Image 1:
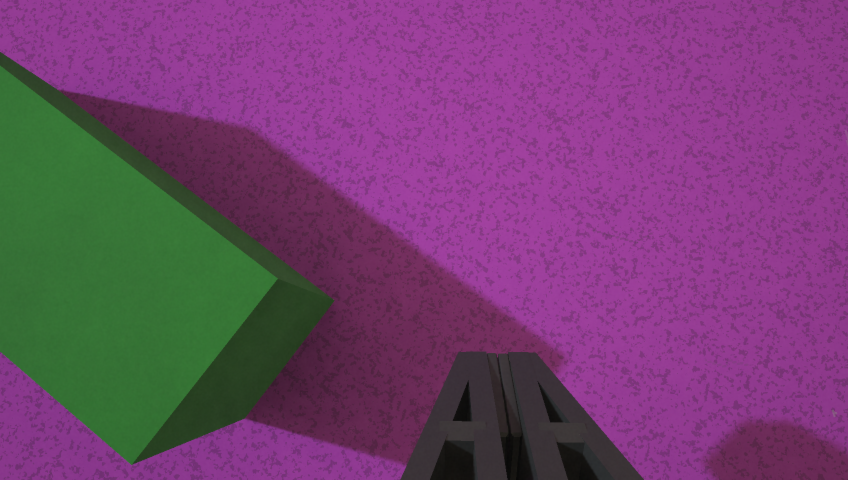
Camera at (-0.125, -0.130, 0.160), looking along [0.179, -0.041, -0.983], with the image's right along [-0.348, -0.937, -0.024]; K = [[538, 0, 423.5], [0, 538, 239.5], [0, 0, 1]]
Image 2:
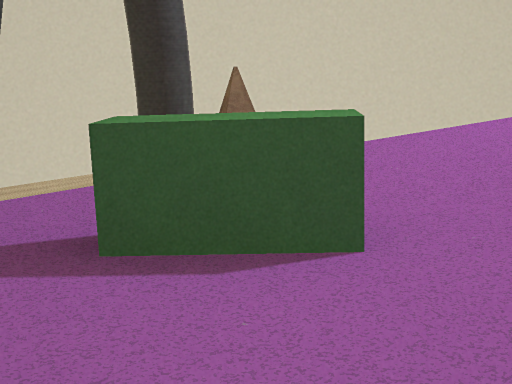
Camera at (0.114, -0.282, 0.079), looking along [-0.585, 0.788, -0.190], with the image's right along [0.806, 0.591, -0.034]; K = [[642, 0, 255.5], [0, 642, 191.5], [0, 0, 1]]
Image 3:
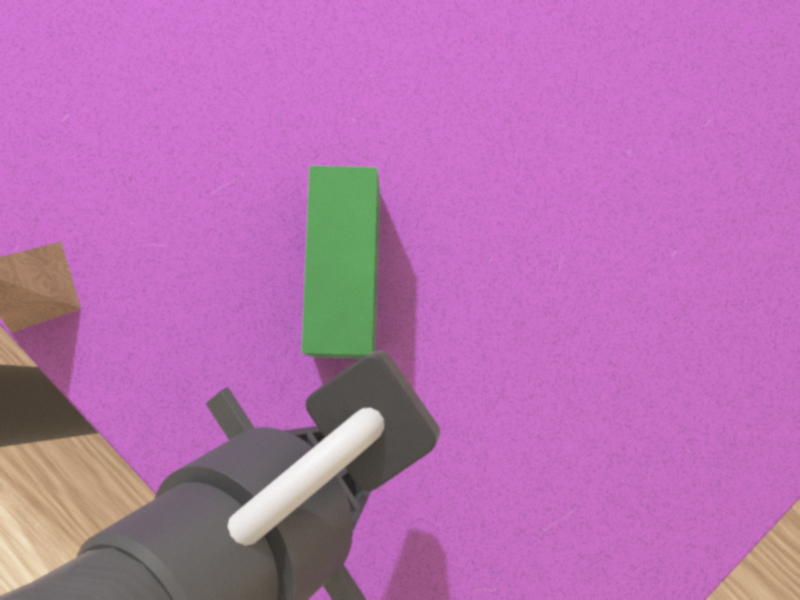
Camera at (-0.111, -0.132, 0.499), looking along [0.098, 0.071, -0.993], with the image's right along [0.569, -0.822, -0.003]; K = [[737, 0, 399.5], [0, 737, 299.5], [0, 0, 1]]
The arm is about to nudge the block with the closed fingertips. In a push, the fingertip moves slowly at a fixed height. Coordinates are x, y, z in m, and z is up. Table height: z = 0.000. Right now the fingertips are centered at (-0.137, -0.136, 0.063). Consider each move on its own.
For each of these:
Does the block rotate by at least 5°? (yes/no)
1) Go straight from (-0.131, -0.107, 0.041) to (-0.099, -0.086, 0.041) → no
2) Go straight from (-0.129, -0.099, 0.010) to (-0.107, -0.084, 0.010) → no
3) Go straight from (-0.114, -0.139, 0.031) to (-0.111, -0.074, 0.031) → yes
